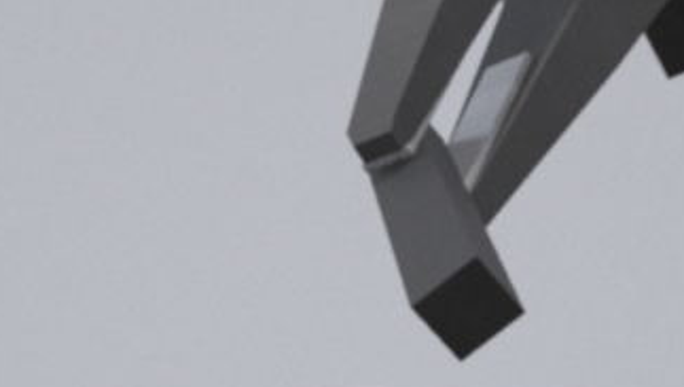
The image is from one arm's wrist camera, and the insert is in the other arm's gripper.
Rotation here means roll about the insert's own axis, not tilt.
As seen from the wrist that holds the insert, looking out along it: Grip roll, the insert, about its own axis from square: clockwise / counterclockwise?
Clockwise

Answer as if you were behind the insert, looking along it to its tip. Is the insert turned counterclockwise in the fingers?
No

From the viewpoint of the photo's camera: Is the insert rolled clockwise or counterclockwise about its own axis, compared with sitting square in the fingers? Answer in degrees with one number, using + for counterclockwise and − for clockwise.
8

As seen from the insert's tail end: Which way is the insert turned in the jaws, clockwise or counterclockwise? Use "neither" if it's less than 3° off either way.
Clockwise
